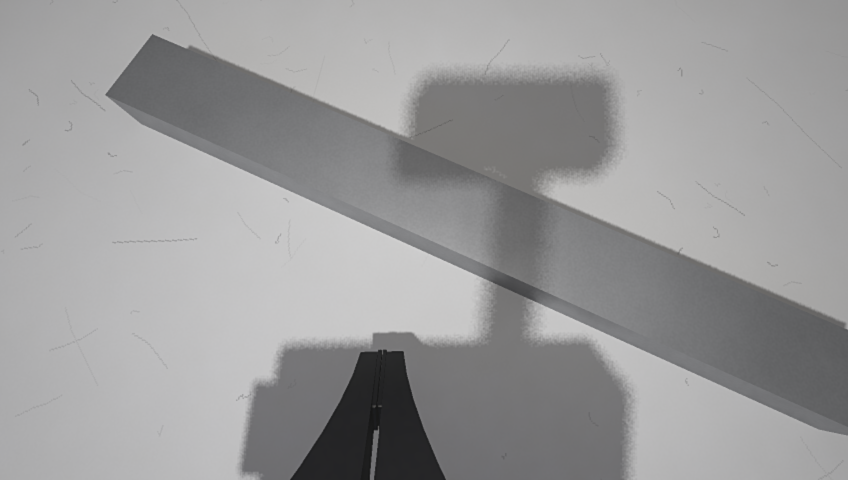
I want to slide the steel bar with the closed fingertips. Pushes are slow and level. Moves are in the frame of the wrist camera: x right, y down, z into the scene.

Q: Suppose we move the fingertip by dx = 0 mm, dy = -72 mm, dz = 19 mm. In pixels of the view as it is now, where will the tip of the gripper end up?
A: (389, 139)

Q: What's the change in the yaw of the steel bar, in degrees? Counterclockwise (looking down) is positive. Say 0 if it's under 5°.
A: -15

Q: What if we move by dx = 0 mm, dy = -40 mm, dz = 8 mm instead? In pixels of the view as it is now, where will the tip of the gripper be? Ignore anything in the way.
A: (385, 227)
